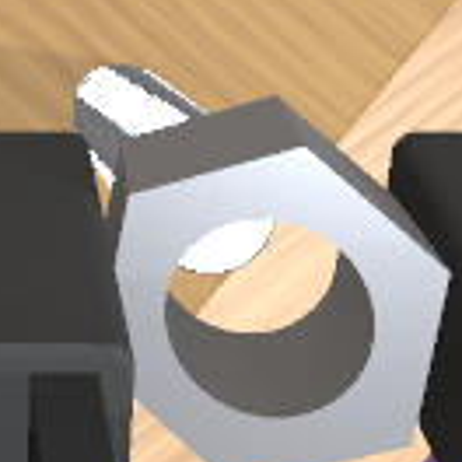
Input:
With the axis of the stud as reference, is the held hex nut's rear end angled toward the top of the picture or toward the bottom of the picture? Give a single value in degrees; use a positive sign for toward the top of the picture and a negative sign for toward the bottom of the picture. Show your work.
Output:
Leading end at (243, 245)
10 mm back along its center line: (267, 317)
If it were straight, that would be at (286, 290)
The difference has a component of 27.8 px toward the bottom of the picture
At about 16.99 px/mm, that's 27.8 / 16.99 = 1.6 mm
Its rear end leans asin(1.6 / 10) = 9° that way, so its leading end points toward the top of the picture
Answer: -9
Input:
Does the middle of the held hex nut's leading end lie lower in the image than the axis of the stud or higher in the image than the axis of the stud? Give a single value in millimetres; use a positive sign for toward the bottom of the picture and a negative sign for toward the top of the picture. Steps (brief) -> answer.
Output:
Leading end at (243, 245), stud at (207, 202)
Gap along the axis ≈ 15.2 mm
Pushed straight on, it lands at (195, 194)
Its miss has a component of 8.2 px toward the top of the picture
Scale that way ≈ 12.61 px/mm
Offset = 8.2 / 12.61 = 0.7 mm
Answer: -0.7
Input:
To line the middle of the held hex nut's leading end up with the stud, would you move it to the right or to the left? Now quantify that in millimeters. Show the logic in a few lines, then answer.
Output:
Leading end at (243, 245), stud at (207, 202)
Gap along the axis ≈ 15.2 mm
Pushed straight on, it lands at (195, 194)
Its miss has a component of 12.2 px to the left
Scale that way ≈ 12.3 px/mm
Offset = 12.2 / 12.3 = 1.0 mm
Answer: right, 1.0 mm
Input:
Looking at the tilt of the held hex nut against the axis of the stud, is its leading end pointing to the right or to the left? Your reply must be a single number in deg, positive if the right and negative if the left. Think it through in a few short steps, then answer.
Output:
Leading end at (243, 245)
10 mm back along its center line: (267, 317)
If it were straight, that would be at (286, 290)
The difference has a component of 19.1 px to the left
At about 16.45 px/mm, that's 19.1 / 16.45 = 1.2 mm
Its rear end leans asin(1.2 / 10) = 7° that way, so its leading end points to the right
Answer: +7
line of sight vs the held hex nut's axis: 25°
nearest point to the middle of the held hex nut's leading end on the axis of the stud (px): (258, 255)
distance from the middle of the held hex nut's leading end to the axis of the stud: 1.2 mm
